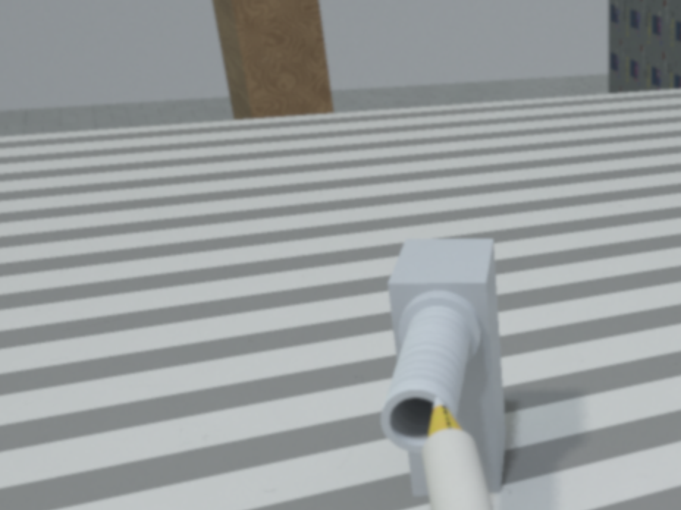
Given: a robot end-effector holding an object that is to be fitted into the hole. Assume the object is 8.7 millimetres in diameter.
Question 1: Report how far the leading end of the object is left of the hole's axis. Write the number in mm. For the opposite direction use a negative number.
-2.4
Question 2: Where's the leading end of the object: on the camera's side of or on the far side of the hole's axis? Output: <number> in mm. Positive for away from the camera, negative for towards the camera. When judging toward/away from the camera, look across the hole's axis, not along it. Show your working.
Leading end at (437, 398), hole at (417, 421)
Gap along the axis ≈ 0.2 mm
Pushed straight in, it lands at (437, 398)
Its miss has a component of 27.2 px towards the camera
Scale that way ≈ 4.96 px/mm
Offset = 27.2 / 4.96 = 5.5 mm
Final answer: -5.5
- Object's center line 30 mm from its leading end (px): (459, 494)
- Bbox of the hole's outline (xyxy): [389, 397, 446, 445]
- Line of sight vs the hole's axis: 29°
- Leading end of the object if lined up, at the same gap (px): (417, 422)
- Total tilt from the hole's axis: 12°
